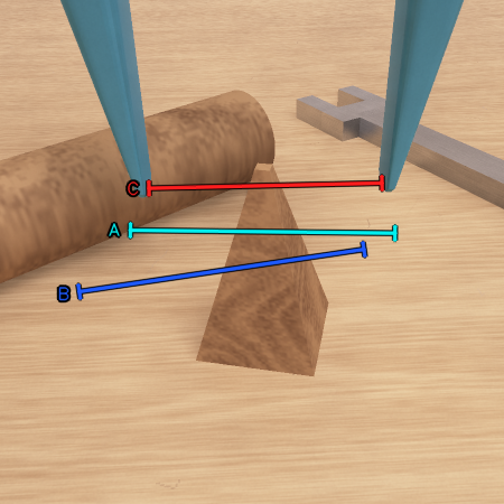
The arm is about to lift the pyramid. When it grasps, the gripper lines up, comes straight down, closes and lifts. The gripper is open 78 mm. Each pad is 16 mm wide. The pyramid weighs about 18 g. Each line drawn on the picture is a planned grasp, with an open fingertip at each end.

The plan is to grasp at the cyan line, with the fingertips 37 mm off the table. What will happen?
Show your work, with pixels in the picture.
Open fingertips: [130, 230] and [395, 233]
Way in: clear.
The fingers overlap it by 21 mm from their tips.
Width at the pads: 17 mm
Once gripped, the pads press on it about 15° from head-on.
Weight: about 18 g
Center of mass: [265, 290], 1 mm horizontally from the middle of where it's gripped
The pads can hold that.
Answer: It's held firmly, and lifts cleanly.
